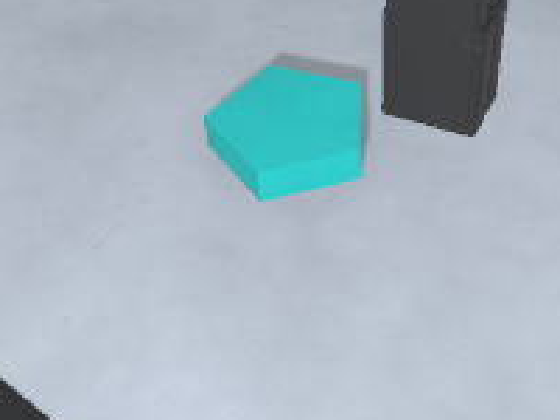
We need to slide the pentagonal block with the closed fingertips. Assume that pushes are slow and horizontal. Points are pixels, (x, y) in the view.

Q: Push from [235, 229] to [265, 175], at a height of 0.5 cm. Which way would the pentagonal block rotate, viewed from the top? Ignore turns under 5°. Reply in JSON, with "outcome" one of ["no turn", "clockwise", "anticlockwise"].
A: {"outcome": "no turn"}
